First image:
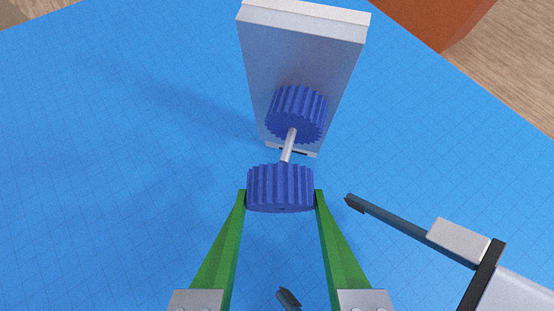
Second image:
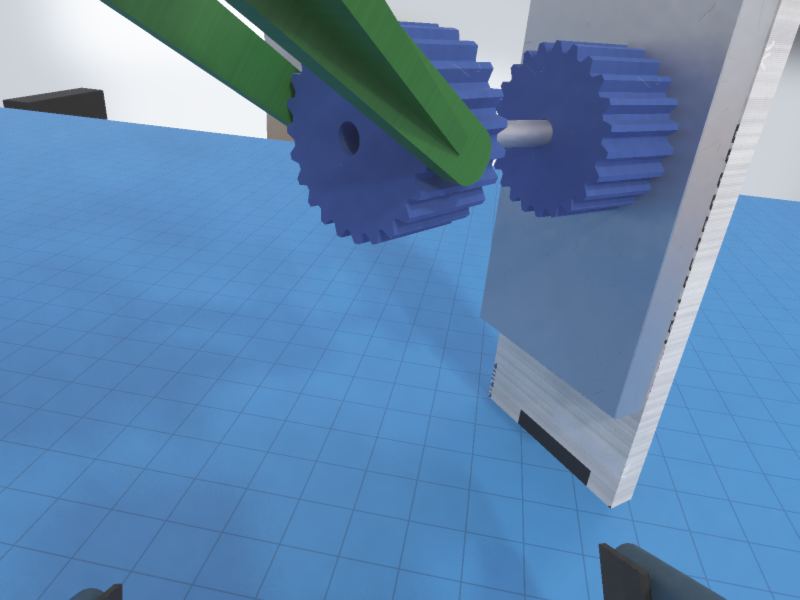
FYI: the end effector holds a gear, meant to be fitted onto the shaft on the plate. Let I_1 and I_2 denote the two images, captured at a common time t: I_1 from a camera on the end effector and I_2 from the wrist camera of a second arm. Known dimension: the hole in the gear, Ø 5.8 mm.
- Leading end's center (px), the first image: [280, 173]
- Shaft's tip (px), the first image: [283, 162]
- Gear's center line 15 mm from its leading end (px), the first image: [280, 199]
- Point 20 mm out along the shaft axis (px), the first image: [274, 194]
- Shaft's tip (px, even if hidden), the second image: [459, 135]
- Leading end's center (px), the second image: [428, 129]
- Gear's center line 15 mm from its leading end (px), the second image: [371, 136]
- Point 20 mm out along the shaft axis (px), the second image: [371, 138]
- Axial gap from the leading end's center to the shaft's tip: 7.6 mm
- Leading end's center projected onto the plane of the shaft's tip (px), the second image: [460, 129]
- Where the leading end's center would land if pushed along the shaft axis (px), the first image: [283, 161]
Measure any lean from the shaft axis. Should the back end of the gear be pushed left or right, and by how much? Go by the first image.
Left, 15°
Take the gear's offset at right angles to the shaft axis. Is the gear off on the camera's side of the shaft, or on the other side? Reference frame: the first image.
the camera's side
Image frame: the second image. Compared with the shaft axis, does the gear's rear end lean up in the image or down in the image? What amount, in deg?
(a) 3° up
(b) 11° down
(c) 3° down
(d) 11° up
c
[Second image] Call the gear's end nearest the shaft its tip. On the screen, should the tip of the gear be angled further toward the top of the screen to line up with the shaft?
No
